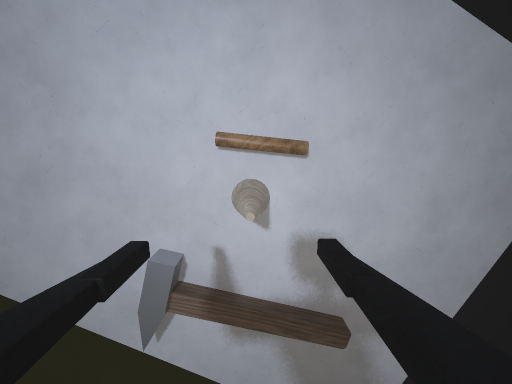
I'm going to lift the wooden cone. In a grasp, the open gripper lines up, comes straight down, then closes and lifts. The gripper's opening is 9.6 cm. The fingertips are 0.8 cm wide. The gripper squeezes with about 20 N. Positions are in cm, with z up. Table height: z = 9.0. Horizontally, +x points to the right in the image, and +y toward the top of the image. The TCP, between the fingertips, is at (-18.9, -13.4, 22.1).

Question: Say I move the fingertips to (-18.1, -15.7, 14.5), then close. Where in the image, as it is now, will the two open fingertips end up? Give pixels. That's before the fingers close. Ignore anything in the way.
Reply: (199, 236) and (298, 235)

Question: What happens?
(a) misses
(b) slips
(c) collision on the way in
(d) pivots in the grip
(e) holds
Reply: a

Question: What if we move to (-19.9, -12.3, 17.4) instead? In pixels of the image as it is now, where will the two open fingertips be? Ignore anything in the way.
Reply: (164, 209) and (286, 208)

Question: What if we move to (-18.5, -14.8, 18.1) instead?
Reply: (181, 243) and (304, 241)

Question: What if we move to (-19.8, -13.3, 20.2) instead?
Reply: (150, 236) and (295, 234)

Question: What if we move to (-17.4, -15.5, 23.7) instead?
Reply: (166, 303) and (353, 299)
